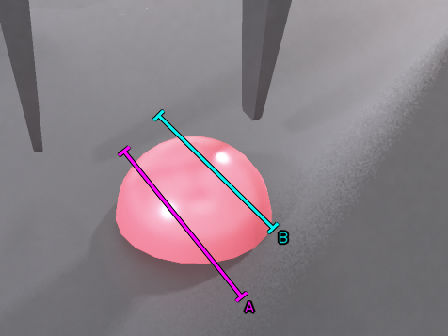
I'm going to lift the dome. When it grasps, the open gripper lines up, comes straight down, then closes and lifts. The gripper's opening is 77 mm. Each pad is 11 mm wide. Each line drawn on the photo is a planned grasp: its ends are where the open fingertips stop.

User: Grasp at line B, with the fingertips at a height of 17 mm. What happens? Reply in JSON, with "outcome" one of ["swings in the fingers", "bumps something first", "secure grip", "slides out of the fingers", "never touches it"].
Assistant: {"outcome": "slides out of the fingers"}
